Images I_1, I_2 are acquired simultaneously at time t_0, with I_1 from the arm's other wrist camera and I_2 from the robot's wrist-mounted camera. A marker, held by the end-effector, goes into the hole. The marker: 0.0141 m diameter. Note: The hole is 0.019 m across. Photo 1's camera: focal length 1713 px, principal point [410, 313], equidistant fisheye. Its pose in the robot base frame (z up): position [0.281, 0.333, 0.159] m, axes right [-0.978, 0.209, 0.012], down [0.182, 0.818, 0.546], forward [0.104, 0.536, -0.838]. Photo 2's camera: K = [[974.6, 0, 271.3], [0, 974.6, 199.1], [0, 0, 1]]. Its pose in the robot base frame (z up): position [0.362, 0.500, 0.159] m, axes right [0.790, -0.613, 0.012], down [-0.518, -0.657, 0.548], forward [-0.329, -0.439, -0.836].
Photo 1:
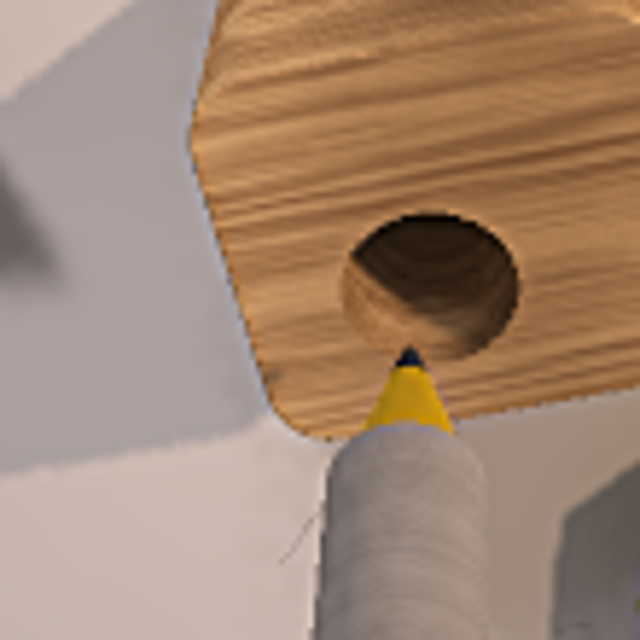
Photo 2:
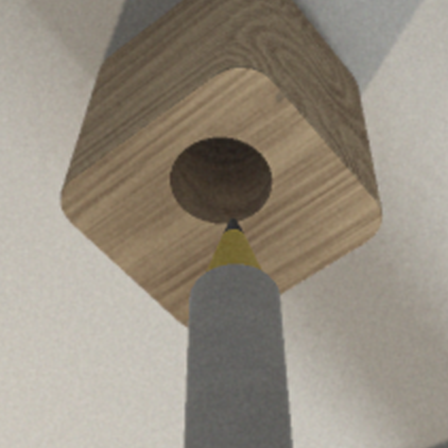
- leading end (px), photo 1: [410, 353]
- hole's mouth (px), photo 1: [430, 290]
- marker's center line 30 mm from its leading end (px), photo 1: [404, 548]
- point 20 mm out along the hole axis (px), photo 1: [434, 402]
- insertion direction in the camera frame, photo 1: [-0.01, -0.55, 0.84]
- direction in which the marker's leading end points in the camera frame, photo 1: [0.02, -0.53, 0.85]
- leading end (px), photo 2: [233, 221]
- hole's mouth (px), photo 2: [221, 181]
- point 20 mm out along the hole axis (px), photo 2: [217, 245]
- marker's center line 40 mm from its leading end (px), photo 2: [236, 385]
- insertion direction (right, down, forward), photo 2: [-0.01, -0.55, 0.84]
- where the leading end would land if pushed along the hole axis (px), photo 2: [234, 181]
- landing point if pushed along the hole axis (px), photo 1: [408, 282]
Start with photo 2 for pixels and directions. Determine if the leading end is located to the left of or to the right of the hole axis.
right
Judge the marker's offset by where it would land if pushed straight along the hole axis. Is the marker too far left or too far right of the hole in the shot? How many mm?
Right, 2.5 mm
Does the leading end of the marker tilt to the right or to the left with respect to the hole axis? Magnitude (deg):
left, 2°
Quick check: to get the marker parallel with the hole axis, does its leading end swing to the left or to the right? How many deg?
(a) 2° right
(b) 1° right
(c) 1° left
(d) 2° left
a
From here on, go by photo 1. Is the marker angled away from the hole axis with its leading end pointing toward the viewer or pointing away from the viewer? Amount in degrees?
away, 1°
